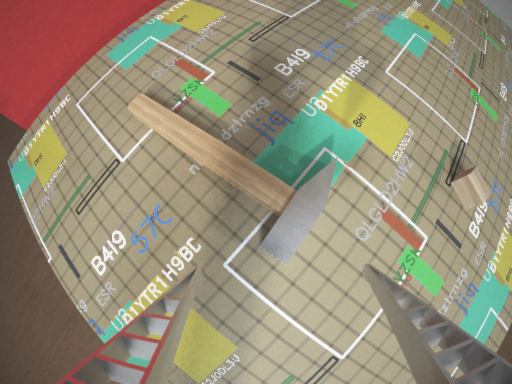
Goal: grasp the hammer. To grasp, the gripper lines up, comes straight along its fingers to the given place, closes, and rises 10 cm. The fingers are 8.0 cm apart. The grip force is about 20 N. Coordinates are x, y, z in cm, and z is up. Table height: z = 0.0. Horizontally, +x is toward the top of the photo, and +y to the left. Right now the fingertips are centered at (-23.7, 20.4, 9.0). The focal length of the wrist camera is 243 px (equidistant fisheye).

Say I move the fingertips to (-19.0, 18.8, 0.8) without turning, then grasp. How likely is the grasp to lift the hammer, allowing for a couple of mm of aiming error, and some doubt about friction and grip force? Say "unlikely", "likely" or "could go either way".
could go either way
